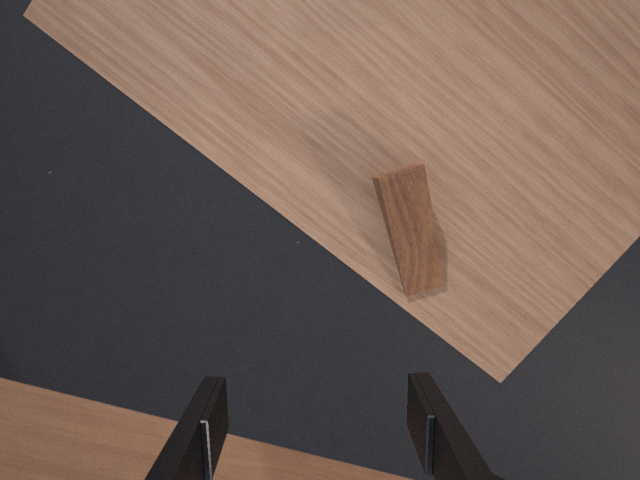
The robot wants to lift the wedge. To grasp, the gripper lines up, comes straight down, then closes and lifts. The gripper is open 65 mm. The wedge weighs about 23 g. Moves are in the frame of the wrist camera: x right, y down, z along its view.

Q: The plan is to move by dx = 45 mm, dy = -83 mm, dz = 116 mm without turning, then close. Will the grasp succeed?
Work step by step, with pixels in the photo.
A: Open fingertips: (337, 202) and (436, 201)
Their height above the table: 7 mm
Way in: clear.
The fingers overlap it by 19 mm from their tips.
Width at the pads: 34 mm
Once gripped, the pads press on it head-on.
Weight: about 23 g
Center of mass: (407, 217), 11 mm horizontally from the middle of where it's gripped
The pads can hold that.
Answer: Yes
